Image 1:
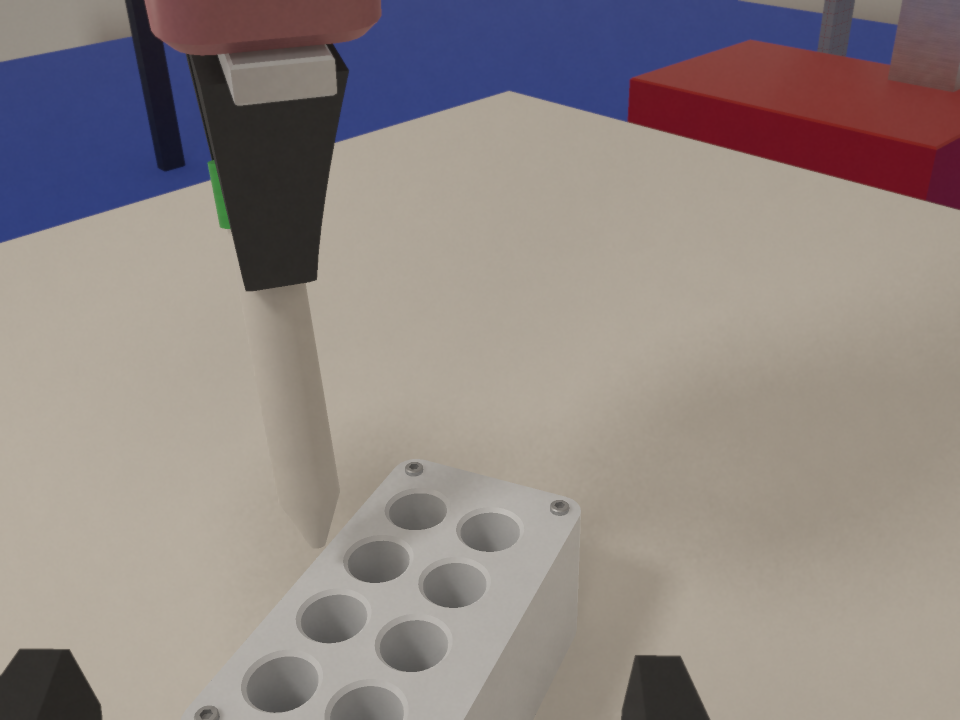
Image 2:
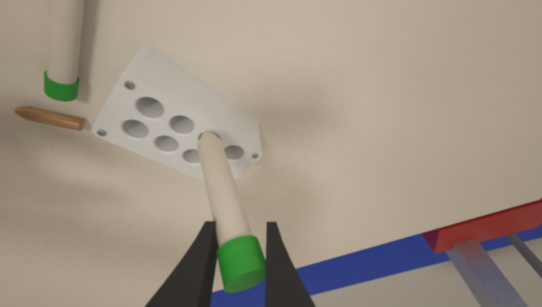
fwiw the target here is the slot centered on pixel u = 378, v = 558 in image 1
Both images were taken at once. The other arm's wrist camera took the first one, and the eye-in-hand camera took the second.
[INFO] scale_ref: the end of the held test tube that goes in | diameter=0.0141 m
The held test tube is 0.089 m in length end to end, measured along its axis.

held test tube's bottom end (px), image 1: (318, 544)
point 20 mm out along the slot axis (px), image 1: (371, 491)
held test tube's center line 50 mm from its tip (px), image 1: (281, 339)
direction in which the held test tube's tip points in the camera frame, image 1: [0.11, 0.95, 0.31]
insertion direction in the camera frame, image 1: [0.02, 0.86, 0.51]
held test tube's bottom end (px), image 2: (206, 132)
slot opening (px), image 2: (209, 140)
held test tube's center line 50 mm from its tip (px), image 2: (223, 195)
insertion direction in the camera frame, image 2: [-0.12, -0.70, 0.70]
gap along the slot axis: 7.6 mm
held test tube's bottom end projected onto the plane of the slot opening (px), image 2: (207, 124)
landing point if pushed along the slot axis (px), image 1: (321, 569)

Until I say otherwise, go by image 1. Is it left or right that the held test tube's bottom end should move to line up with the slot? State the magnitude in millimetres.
right, 13.6 mm

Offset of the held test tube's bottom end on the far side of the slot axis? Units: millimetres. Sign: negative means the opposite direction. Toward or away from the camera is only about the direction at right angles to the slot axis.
-1.0

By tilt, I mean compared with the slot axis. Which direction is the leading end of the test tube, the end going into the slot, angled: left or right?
right

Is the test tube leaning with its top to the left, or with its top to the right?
Top to the left

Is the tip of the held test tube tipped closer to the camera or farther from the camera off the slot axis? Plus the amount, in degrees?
closer, 14°

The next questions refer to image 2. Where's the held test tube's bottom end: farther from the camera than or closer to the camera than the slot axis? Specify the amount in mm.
closer, 13.4 mm

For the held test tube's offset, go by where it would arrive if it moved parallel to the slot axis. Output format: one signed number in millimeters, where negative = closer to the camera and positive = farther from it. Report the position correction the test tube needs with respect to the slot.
13.4
